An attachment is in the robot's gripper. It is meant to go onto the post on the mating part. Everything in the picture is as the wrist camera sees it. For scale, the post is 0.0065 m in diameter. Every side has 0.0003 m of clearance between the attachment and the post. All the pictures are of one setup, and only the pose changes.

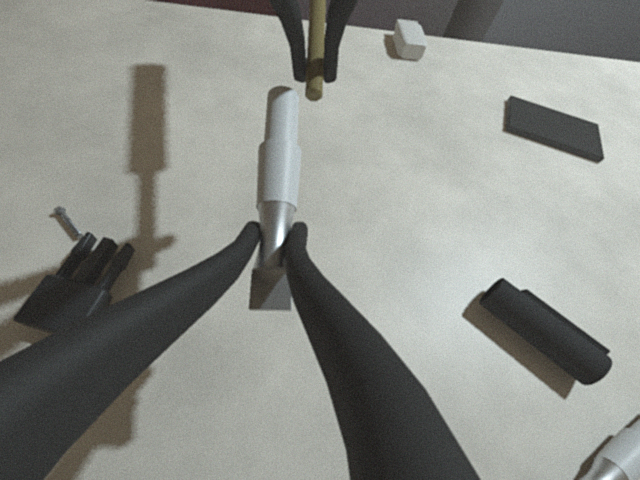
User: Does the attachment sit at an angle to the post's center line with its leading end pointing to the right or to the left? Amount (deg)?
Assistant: left, 1°

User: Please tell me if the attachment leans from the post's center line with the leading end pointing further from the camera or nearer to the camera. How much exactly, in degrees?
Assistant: further, 1°

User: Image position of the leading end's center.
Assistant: (283, 96)

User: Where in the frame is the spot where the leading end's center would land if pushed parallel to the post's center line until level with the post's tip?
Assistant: (283, 96)

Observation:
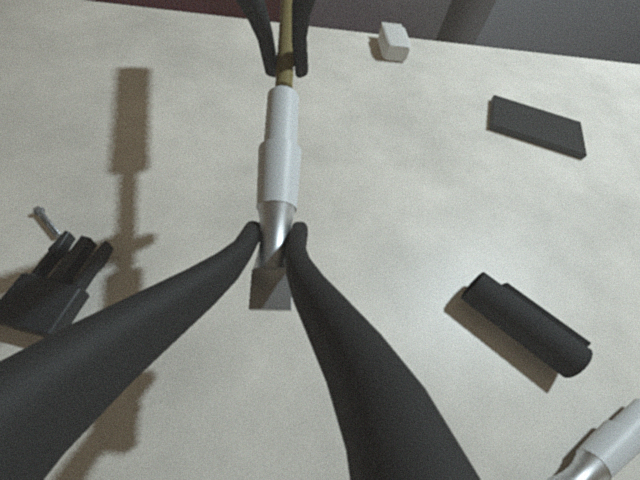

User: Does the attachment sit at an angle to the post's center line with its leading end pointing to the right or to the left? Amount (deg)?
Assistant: 0°

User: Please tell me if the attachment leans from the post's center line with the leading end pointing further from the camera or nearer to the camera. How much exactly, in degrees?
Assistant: 0°

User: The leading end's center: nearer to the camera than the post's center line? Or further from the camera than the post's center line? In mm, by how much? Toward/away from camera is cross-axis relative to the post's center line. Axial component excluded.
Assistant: 0 mm

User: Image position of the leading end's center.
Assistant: (283, 96)

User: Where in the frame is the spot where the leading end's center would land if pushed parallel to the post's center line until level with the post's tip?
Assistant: (283, 90)

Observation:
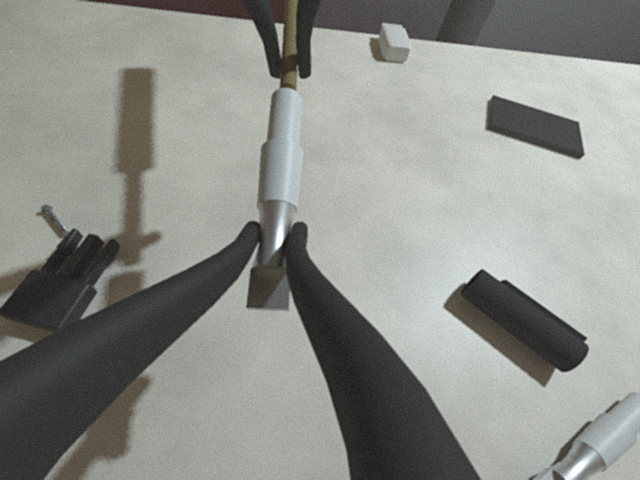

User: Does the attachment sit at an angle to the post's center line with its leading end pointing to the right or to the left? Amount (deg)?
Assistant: right, 2°

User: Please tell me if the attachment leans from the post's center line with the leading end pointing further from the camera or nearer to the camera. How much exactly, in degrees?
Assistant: further, 1°

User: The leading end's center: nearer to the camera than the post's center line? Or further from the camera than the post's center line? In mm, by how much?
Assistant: nearer, 2 mm

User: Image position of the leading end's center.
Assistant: (286, 99)

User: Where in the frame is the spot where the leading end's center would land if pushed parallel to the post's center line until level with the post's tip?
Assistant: (287, 87)
